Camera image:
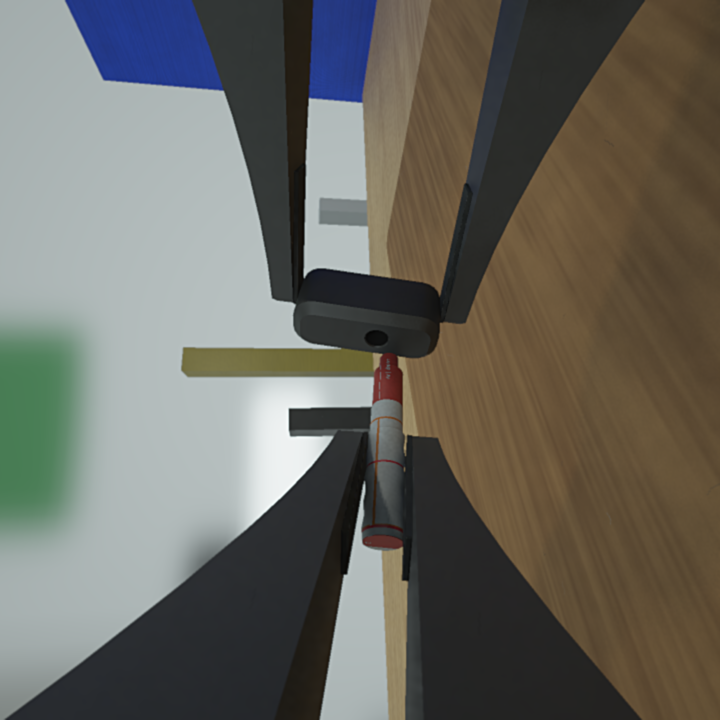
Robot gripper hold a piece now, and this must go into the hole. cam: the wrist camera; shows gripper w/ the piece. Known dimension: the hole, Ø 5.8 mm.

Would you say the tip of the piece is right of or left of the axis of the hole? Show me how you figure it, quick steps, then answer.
Tip at [389, 359], hole at [376, 339]
Gap along the axis ≈ 0.3 mm
Pushed straight in, it lands at [389, 358]
Its miss has a component of 14.6 px right
Scale that way ≈ 3.86 px/mm
Offset = 14.6 / 3.86 = 3.8 mm
So: right
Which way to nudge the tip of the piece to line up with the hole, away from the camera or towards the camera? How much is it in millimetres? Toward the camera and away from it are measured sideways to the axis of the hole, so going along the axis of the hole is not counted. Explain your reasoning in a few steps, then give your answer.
Tip at [389, 359], hole at [376, 339]
Gap along the axis ≈ 0.3 mm
Pushed straight in, it lands at [389, 358]
Its miss has a component of 18.0 px away from the camera
Scale that way ≈ 2.65 px/mm
Offset = 18.0 / 2.65 = 6.8 mm
So: towards, 6.8 mm
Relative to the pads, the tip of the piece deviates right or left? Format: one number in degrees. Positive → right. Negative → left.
-2
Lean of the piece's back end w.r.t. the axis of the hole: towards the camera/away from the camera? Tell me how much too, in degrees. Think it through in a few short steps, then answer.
Tip at [389, 359]
30 mm back along its center line: [385, 460]
If it were straight, that would be at [378, 460]
The difference has a component of 0.5 px towards the camera
At about 2.29 px/mm, that's 0.5 / 2.29 = 0.2 mm
Its back end leans asin(0.2 / 30) = 0° that way
So: 0 degrees
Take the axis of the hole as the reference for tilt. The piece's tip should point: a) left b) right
b
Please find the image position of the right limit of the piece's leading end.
[398, 360]
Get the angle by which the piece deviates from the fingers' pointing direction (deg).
30 degrees
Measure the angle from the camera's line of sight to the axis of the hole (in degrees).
45 degrees
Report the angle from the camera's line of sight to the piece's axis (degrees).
48 degrees
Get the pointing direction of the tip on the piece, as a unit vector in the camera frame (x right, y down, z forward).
[0.06, -0.74, 0.67]
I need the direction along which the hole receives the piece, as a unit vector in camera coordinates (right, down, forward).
[0.11, -0.74, 0.67]
